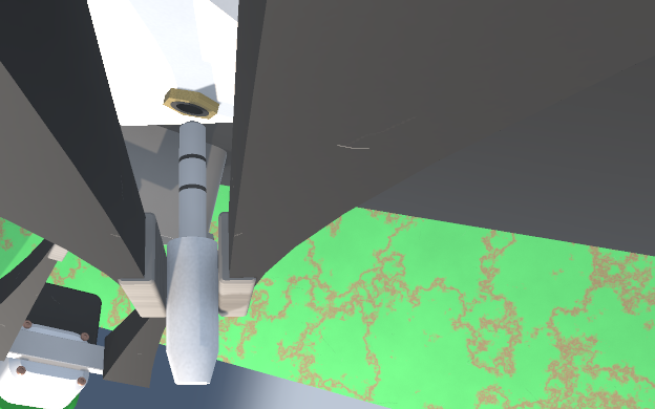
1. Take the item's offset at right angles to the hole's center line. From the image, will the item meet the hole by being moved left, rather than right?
Yes

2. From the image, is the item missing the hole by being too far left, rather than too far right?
No

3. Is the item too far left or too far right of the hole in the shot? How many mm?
Right, 1.6 mm

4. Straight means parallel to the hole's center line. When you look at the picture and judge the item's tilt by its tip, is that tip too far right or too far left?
The tip is too far left.

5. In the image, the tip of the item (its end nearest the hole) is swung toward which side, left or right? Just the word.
left

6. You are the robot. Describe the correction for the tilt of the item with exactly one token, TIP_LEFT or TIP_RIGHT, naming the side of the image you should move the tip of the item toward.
TIP_RIGHT

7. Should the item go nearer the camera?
No

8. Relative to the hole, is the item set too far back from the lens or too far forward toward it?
Too far forward toward the lens, 1.8 mm.

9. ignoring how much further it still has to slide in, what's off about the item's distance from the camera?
it's too close

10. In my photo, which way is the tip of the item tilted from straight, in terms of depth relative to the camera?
Away from the camera

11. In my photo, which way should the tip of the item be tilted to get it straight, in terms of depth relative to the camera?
Toward the camera
